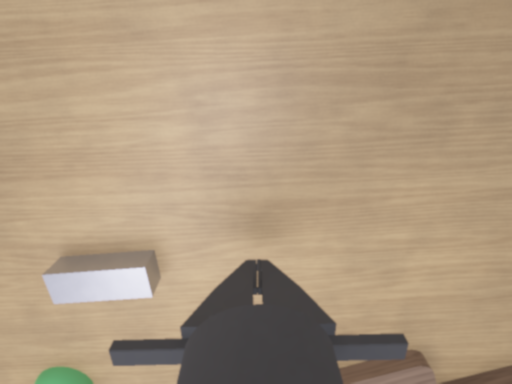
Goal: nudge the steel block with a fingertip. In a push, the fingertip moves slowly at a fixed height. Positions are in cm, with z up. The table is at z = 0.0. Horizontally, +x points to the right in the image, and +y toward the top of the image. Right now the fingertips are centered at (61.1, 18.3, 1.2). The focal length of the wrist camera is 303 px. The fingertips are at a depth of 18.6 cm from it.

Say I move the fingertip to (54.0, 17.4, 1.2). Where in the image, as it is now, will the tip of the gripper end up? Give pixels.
(142, 274)

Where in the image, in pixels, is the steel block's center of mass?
(105, 276)

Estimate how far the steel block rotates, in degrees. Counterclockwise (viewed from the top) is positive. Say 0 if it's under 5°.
0
